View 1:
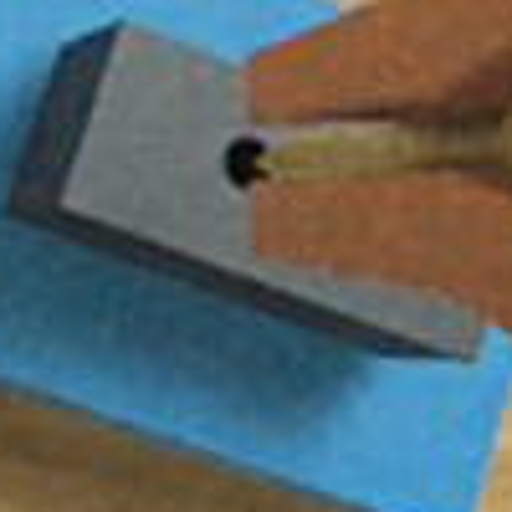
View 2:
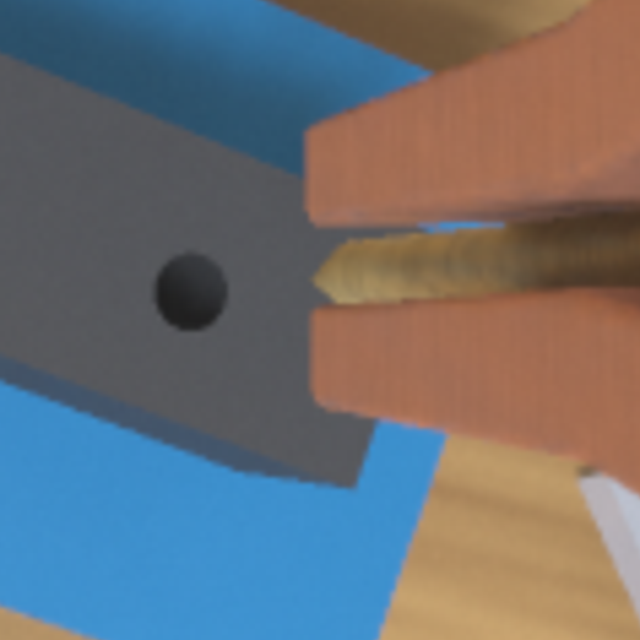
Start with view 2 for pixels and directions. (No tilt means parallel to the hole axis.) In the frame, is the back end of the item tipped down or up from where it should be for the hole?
up
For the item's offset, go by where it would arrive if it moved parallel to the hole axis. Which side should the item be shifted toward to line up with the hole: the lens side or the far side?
the lens side
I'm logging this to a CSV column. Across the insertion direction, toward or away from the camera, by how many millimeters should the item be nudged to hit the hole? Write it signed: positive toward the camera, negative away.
3
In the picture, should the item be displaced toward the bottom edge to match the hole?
Yes
